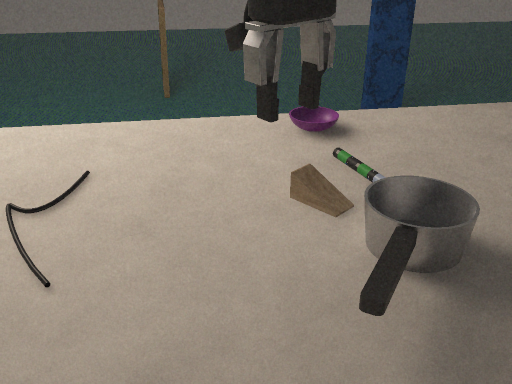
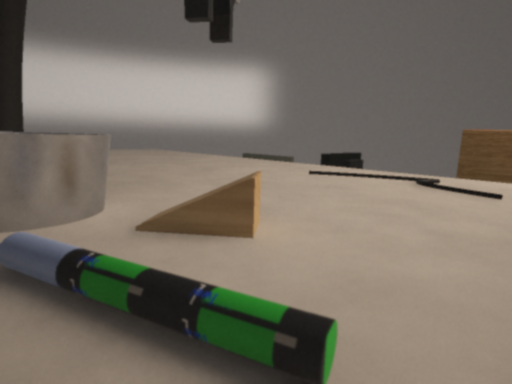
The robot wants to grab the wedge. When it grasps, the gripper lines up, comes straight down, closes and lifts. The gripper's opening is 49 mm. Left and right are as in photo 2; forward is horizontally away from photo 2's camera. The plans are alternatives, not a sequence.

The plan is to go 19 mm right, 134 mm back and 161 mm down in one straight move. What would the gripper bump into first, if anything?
The wedge

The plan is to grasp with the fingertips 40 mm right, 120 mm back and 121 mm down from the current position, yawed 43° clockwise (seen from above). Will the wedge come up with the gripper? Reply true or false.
false

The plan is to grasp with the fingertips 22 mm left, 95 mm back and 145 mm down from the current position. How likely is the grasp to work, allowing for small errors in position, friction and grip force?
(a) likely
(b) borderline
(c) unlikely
b

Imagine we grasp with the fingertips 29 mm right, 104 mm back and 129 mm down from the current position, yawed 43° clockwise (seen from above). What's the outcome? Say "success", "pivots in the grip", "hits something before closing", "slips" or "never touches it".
hits something before closing

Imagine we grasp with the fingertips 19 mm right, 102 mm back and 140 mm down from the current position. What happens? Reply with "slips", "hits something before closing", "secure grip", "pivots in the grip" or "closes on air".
secure grip

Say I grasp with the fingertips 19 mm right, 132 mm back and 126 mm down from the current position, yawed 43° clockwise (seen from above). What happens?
A finger hits the wedge on the way in.

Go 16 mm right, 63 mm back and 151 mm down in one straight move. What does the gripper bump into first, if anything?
The wedge

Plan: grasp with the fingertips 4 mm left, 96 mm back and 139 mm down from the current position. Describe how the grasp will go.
It's held firmly, and lifts cleanly.

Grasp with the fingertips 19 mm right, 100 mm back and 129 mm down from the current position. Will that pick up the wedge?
Yes

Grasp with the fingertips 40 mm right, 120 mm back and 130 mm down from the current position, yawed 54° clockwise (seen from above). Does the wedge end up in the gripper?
No.
